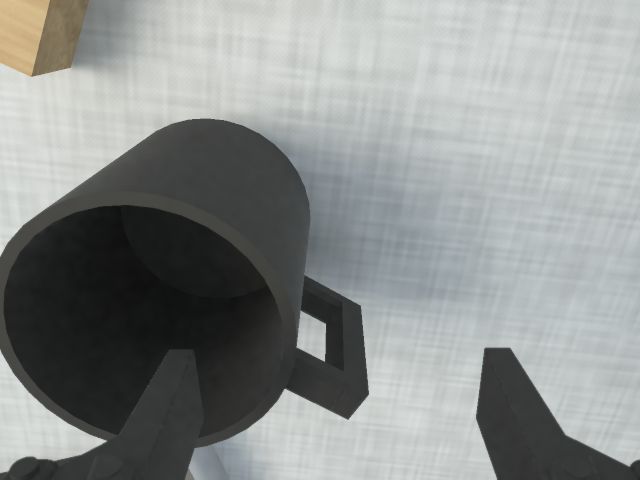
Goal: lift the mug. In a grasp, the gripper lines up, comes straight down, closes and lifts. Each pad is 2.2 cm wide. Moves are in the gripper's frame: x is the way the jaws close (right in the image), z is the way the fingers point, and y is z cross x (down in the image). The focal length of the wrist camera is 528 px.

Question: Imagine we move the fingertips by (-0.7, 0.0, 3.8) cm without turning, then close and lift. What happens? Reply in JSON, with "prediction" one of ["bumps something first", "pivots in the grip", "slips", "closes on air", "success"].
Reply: {"prediction": "success"}
